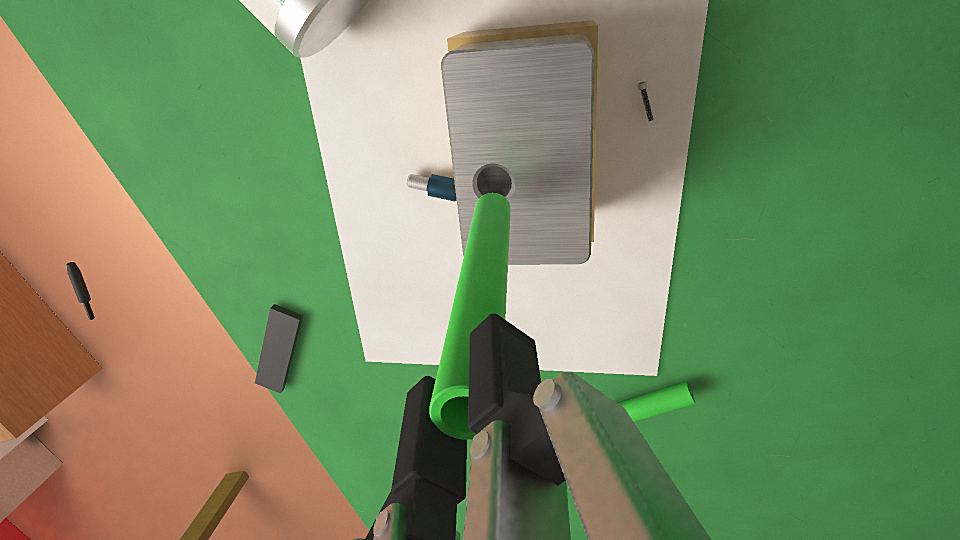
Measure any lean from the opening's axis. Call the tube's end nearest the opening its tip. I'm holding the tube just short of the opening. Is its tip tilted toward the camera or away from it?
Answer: Away from the camera.

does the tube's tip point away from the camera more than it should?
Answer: yes

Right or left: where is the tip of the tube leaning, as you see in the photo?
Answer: left

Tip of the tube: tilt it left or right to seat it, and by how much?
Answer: Right by 4°

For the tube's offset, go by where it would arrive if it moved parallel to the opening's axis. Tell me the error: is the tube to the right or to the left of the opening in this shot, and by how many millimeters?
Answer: To the right, 3.3 millimeters

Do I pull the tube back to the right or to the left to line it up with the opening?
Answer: left

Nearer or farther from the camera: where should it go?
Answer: nearer

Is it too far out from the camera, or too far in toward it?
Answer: Too far out from the camera, 4.8 mm.
